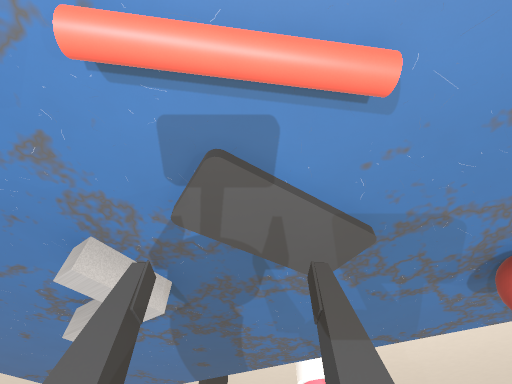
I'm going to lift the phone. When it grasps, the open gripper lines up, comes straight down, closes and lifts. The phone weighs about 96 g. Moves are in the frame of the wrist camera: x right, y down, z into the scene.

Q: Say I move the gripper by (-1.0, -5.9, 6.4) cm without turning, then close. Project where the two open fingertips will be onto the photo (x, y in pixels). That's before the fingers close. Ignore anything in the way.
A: (174, 153) and (274, 153)

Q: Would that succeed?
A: No

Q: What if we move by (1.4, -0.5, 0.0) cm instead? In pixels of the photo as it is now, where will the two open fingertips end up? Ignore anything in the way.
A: (184, 258) and (340, 258)
